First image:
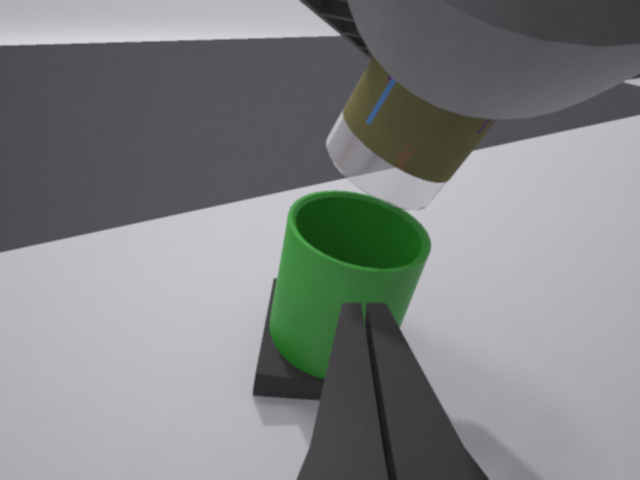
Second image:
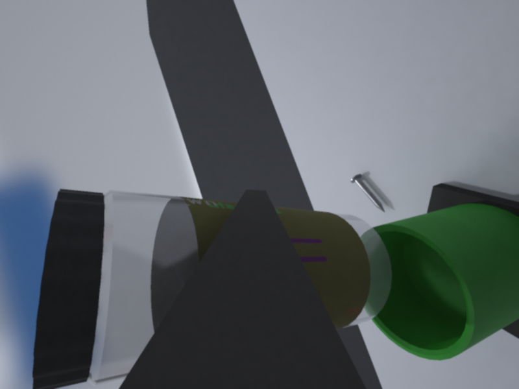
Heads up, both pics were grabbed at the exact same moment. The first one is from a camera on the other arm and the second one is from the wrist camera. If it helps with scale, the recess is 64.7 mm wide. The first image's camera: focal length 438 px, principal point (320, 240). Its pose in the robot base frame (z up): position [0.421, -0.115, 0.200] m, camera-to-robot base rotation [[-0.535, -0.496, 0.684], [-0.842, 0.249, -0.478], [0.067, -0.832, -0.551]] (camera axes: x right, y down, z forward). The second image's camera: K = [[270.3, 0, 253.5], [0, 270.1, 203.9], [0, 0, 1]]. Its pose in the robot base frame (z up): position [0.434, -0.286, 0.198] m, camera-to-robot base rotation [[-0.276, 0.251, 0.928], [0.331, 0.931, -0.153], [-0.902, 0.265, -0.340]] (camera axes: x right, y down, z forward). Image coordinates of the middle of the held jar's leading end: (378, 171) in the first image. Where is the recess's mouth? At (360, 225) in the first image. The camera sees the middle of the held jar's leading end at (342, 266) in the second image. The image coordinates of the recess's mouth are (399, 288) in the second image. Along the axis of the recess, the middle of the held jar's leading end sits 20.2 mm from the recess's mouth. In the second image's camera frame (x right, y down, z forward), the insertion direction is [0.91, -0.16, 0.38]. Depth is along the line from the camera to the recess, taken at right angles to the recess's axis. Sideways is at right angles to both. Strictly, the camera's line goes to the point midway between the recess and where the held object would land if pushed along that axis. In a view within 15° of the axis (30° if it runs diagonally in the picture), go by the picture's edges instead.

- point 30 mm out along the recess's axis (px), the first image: (375, 171)
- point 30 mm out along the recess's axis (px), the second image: (358, 305)
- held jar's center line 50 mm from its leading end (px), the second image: (275, 270)
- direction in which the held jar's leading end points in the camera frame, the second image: [0.84, 0.09, 0.53]
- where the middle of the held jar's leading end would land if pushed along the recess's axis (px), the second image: (367, 258)
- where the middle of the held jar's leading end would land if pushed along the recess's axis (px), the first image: (368, 204)
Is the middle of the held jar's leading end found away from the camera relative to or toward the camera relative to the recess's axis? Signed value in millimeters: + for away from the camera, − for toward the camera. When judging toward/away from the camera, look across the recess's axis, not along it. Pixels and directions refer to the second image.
+12.2
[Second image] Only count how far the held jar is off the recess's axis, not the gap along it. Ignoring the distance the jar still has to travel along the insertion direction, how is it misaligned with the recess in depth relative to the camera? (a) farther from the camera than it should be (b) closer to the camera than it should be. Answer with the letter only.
a
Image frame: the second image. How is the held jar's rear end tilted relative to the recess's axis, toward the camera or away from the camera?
toward
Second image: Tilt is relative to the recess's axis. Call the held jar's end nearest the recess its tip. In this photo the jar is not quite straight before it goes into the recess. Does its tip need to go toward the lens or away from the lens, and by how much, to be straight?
Toward the lens, 15°
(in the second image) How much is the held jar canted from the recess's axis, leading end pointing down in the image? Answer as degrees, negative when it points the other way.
+8
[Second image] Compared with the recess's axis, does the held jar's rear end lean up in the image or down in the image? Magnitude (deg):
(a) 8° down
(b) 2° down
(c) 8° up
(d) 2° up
c
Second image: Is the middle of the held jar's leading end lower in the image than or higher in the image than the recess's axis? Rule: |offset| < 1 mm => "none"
higher
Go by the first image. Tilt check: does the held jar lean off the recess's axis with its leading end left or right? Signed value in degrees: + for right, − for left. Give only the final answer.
-17
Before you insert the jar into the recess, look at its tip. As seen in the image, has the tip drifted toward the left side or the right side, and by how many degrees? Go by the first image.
The left side, 17 degrees
